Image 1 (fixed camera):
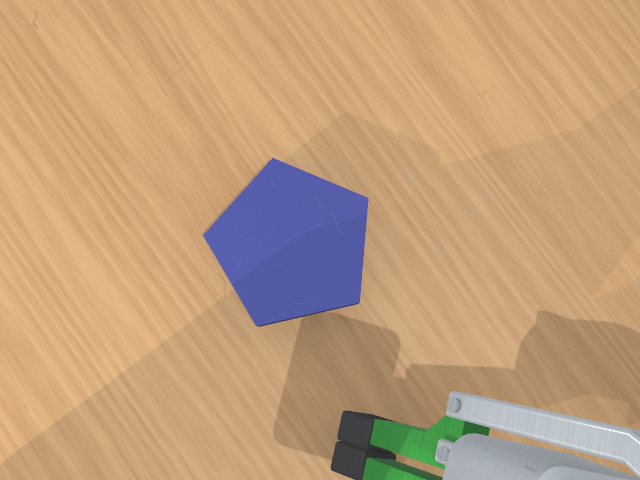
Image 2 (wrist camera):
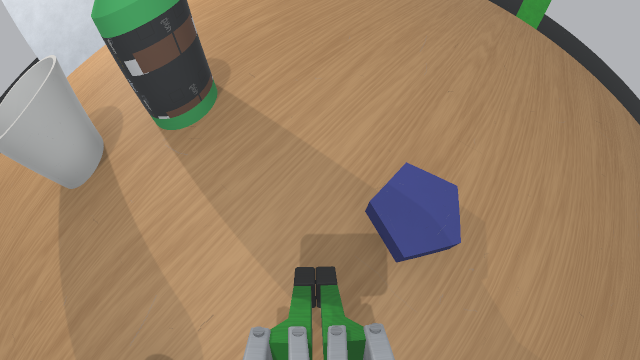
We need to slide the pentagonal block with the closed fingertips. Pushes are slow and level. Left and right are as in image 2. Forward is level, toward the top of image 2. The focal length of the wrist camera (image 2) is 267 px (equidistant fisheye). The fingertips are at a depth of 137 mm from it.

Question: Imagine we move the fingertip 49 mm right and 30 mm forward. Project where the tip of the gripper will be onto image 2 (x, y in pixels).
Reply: [398, 225]

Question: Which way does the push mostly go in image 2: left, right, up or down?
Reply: right

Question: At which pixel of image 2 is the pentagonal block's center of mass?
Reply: [417, 213]

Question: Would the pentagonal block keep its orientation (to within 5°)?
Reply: Yes.

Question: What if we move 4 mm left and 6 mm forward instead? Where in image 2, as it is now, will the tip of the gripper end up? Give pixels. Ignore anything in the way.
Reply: [307, 268]

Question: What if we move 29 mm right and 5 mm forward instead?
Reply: [368, 269]
